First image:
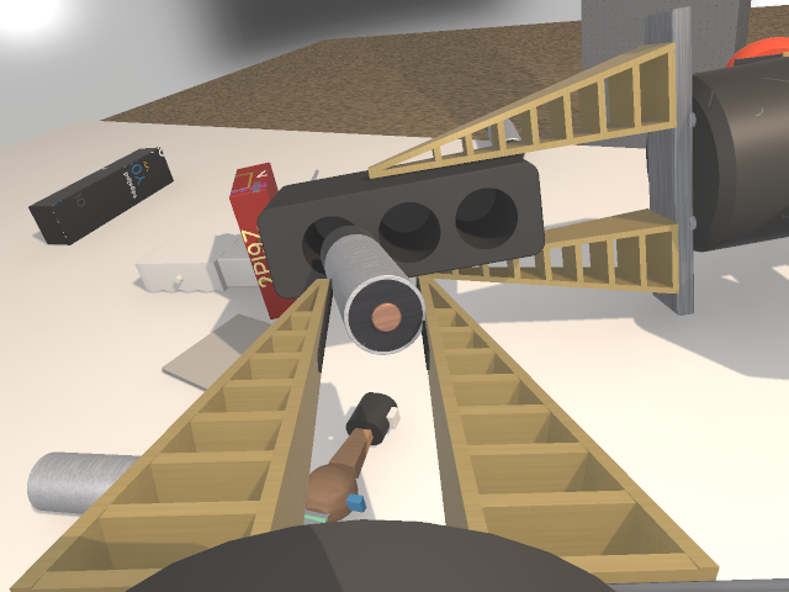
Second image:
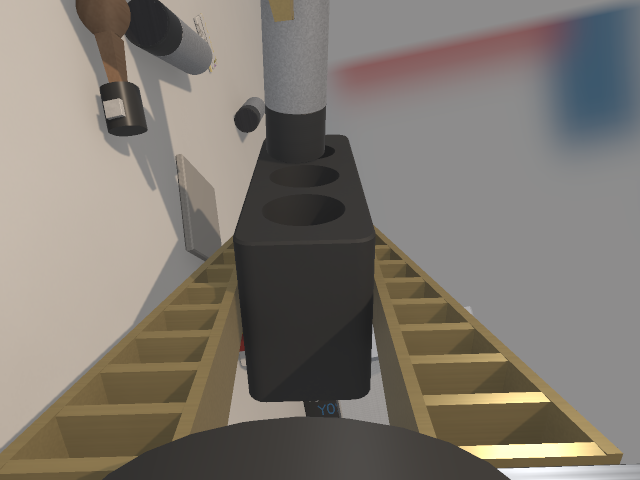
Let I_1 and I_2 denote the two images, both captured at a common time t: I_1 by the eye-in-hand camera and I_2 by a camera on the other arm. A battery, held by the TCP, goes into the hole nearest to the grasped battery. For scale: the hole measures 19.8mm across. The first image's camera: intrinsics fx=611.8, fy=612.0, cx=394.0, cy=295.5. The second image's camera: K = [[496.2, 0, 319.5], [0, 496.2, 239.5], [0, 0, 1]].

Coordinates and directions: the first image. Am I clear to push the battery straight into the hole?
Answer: No. Tilt the battery's tail end 8° to the left and 6° away from the viewer, pivoting on its tip. Shift the battery 5 mm to the left and 1 mm toward the viewer. Then push it straight in.
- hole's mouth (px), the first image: [333, 246]
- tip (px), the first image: [349, 253]
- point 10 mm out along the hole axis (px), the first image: [330, 255]
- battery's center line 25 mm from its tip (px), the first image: [360, 272]
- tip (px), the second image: [295, 150]
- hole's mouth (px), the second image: [304, 151]
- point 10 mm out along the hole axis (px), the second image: [303, 120]
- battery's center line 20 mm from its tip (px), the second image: [295, 88]
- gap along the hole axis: 2 mm
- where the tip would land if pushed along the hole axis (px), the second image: [296, 155]
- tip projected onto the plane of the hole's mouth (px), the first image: [349, 252]
